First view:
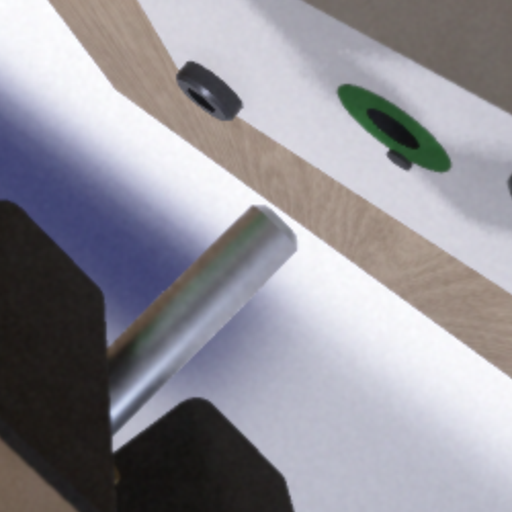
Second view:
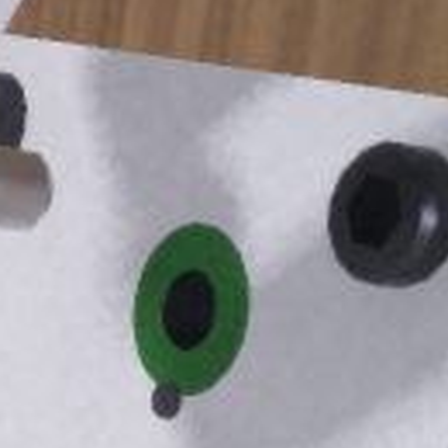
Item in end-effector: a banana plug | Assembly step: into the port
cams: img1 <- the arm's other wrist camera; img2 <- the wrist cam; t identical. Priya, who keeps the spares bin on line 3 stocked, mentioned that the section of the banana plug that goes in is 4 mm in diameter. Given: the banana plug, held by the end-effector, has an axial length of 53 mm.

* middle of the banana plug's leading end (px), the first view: x=281, y=221
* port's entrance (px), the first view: x=392, y=128
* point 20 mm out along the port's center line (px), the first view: x=210, y=362
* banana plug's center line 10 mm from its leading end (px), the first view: x=167, y=334
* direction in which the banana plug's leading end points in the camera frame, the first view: [0.72, -0.69, 0.10]
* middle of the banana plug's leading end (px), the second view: x=39, y=193
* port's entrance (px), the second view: x=189, y=309
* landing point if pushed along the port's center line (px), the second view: x=206, y=216
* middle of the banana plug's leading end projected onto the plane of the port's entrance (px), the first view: x=381, y=94

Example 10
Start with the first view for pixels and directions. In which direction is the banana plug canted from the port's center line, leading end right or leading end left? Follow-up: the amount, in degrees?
right, 7°

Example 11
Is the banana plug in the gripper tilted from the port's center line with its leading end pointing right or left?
right

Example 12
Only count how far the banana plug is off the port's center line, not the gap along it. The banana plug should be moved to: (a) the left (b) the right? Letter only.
b

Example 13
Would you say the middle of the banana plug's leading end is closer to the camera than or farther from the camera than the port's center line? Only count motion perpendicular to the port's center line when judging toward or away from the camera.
closer

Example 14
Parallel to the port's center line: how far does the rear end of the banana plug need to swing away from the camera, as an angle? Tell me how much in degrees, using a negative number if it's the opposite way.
-3

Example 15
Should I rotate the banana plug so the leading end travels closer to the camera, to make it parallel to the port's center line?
no
